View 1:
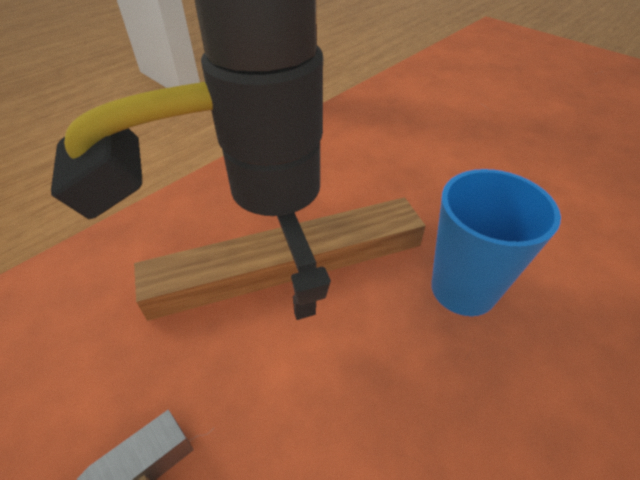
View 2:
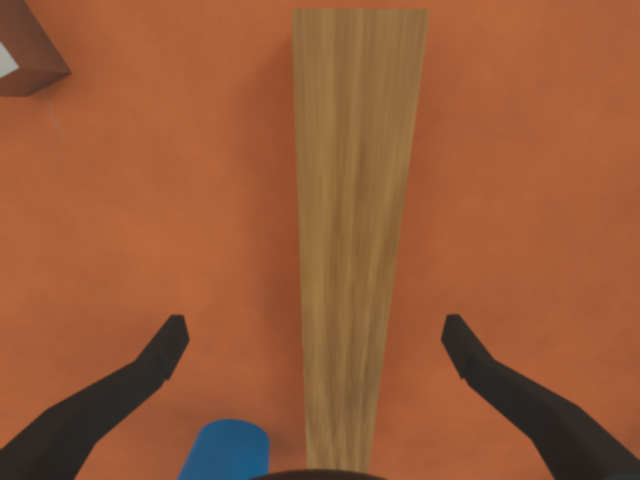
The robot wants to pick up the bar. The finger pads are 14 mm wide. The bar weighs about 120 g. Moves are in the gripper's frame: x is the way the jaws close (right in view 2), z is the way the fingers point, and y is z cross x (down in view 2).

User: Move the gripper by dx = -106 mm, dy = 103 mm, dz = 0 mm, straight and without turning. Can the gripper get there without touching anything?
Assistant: No

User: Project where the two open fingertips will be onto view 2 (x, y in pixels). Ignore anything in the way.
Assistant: [33, 467] and [223, 466]

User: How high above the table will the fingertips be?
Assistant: 28 mm
